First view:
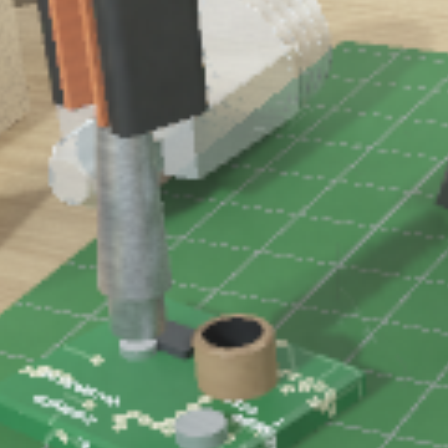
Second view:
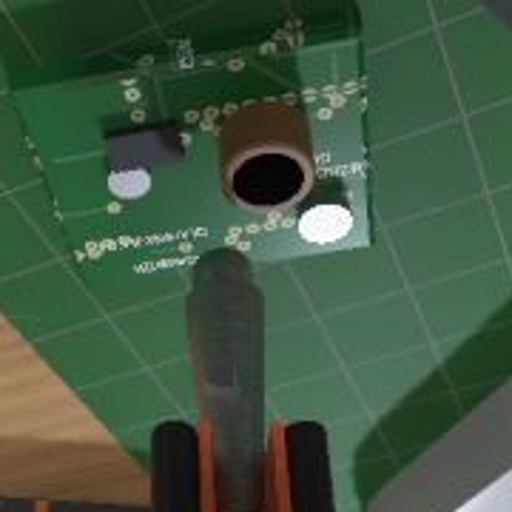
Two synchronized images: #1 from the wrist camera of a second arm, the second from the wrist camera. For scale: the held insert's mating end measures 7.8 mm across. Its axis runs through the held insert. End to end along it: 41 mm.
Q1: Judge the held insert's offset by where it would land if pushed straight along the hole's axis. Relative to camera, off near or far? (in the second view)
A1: Far

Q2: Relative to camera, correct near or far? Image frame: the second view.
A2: Near

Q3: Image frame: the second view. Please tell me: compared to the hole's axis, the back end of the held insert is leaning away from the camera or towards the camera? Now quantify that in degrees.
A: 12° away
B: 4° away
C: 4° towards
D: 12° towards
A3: C

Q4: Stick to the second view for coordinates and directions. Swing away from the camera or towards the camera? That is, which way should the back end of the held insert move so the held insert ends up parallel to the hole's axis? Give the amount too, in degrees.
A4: Away, 4°
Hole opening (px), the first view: (233, 332)
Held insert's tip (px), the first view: (138, 329)
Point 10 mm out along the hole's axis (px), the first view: (226, 268)
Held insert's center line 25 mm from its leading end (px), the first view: (125, 154)
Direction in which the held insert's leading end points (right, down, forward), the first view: [0.00, 0.81, 0.59]
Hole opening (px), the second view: (268, 180)
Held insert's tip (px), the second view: (221, 268)
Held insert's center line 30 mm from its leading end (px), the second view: (234, 453)
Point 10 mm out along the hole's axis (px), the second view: (273, 240)
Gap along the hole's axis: 3 mm
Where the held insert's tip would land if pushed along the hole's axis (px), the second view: (220, 250)
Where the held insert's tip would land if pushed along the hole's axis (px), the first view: (141, 349)
